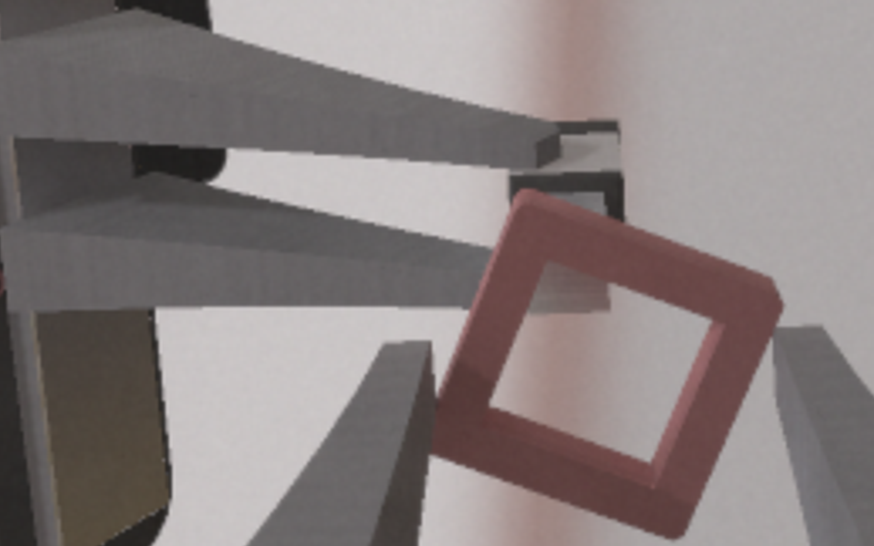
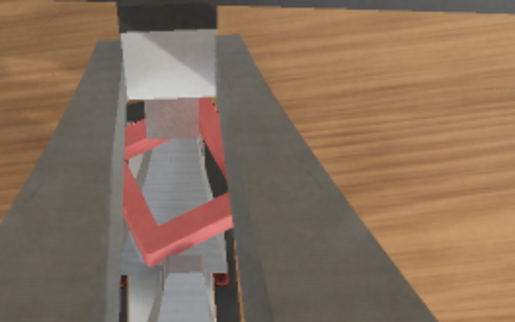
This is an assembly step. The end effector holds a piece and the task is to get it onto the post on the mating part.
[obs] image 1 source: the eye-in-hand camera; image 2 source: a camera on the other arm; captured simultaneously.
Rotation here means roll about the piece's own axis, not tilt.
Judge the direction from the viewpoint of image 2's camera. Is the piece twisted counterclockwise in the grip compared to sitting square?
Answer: Yes
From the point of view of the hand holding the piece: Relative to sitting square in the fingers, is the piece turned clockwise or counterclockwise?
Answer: Clockwise
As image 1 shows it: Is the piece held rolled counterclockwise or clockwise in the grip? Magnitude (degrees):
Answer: 24° clockwise
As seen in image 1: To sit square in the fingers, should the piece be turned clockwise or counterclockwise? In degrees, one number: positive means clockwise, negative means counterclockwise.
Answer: -24
